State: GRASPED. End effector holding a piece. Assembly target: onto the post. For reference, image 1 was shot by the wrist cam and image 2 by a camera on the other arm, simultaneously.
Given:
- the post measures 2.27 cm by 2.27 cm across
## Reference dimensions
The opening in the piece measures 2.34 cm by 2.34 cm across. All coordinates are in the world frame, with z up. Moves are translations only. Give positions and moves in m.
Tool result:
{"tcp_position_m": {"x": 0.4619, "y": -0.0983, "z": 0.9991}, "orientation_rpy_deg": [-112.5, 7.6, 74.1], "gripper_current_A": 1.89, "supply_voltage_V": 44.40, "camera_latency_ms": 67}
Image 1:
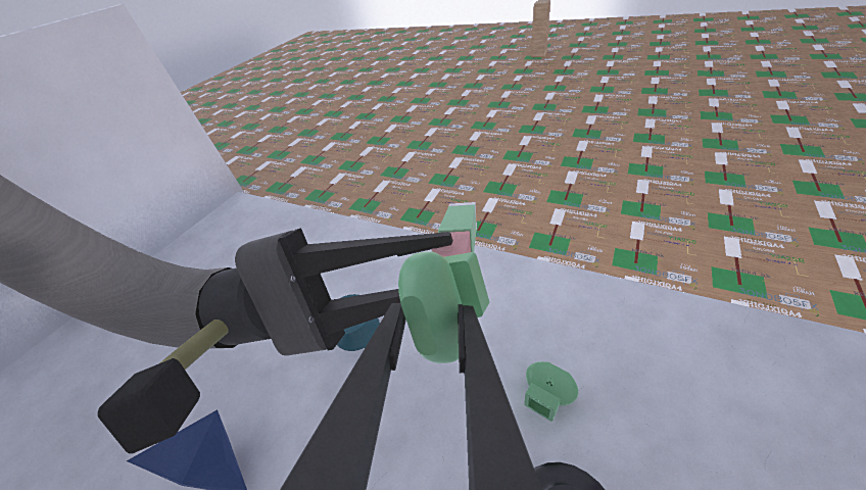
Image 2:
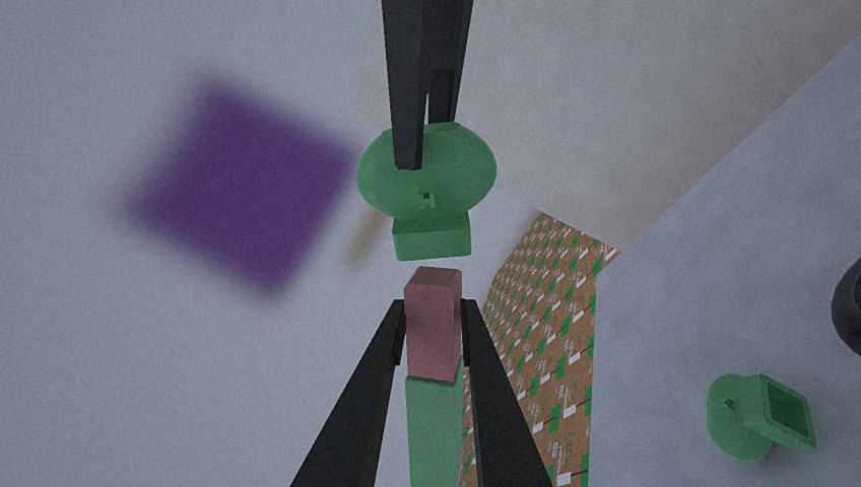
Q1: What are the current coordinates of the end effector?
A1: {"x": 0.4619, "y": -0.0983, "z": 0.9991}

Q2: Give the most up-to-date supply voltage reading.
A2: 44.40 V
